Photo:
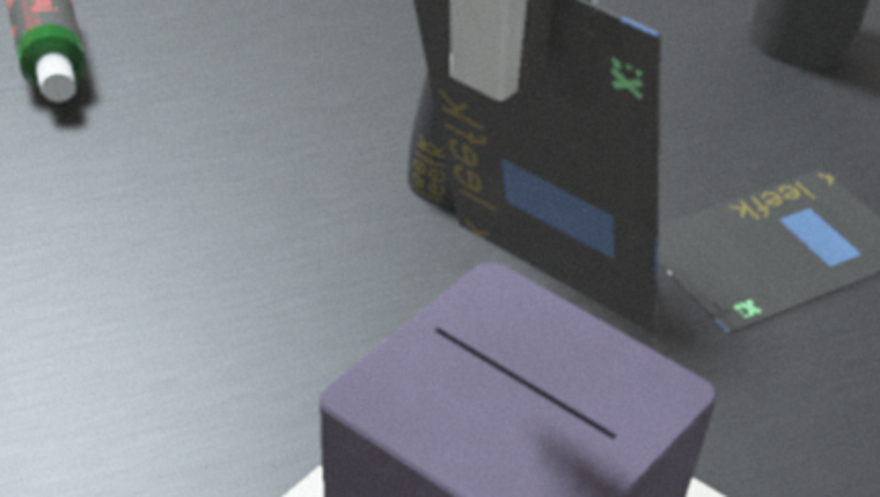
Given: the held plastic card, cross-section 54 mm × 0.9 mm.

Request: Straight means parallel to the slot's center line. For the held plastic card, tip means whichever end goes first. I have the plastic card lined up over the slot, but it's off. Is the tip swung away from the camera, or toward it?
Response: Away from the camera.
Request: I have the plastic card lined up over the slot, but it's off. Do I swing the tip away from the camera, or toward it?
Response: Toward the camera.
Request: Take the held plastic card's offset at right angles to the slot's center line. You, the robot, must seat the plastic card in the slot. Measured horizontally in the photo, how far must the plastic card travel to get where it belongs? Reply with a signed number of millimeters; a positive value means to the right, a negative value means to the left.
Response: -3.9 mm
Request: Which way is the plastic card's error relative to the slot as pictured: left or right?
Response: Right
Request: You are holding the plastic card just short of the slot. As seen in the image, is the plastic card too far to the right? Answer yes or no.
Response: Yes
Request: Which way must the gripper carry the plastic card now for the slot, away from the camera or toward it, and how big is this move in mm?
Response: Away from the camera, 2.5 mm.
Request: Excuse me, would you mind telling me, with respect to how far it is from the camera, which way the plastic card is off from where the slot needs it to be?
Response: Too near the camera
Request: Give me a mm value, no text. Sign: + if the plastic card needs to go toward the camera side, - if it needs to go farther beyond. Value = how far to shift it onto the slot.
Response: -2.5
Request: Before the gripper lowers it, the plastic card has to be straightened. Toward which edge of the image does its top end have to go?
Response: Right
